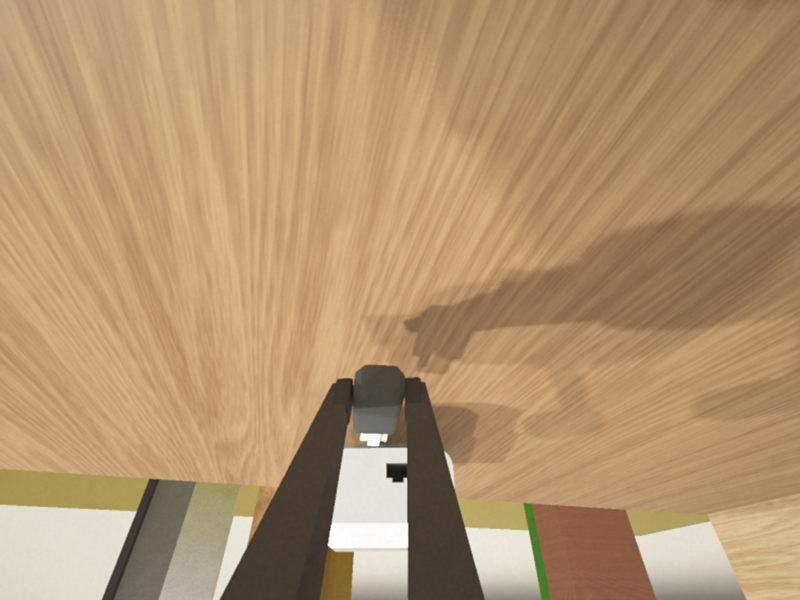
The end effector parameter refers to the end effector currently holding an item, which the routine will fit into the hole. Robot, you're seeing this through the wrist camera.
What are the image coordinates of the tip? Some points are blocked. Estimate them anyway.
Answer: x=373, y=433
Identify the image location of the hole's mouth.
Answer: x=398, y=470
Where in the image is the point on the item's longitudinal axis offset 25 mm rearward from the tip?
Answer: x=376, y=411
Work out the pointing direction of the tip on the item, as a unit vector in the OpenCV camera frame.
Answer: [-0.10, 0.64, 0.76]
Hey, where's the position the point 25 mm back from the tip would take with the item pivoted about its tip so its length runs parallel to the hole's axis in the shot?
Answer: x=368, y=411
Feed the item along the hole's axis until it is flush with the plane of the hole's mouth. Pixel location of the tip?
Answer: x=379, y=460
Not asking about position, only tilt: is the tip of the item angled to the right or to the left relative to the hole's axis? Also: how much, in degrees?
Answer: 7° left
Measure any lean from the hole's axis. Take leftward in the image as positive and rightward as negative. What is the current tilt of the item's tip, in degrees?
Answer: 7°
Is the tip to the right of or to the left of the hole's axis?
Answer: left
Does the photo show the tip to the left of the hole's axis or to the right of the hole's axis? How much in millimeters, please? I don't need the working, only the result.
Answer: 9 mm left
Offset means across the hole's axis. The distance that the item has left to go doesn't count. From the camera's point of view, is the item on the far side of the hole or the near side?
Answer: The far side
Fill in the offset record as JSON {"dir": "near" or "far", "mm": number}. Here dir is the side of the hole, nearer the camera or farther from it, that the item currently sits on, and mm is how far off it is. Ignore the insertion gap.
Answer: {"dir": "far", "mm": 7}
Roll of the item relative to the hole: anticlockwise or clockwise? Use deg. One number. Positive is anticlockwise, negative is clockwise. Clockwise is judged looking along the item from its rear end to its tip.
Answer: 0
